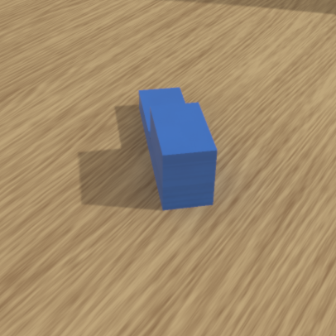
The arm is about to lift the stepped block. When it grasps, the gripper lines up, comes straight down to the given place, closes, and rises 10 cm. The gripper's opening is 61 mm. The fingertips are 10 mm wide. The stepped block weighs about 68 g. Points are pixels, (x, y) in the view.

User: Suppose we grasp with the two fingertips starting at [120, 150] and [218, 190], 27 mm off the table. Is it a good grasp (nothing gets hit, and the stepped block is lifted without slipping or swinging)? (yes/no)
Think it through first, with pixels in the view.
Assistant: Way in: clear.
The fingers overlap it by 11 mm from their tips.
They only catch its edge, so the first finger pushes it aside.
Answer: no
